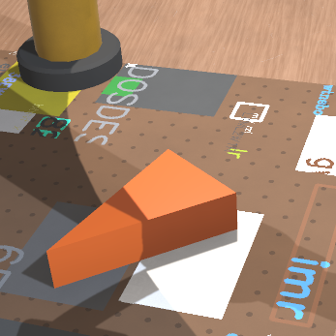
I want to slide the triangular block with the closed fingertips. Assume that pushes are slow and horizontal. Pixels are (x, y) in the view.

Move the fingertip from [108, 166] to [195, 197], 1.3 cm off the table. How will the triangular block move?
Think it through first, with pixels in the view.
In the view, it goes mostly right.
The center of mass is at [155, 213].
The push's line passes above the center of mass.
Pushing right, above the center of mass, turns it clockwise.
Answer: It slides, and turns clockwise by about 45° (seen from above).
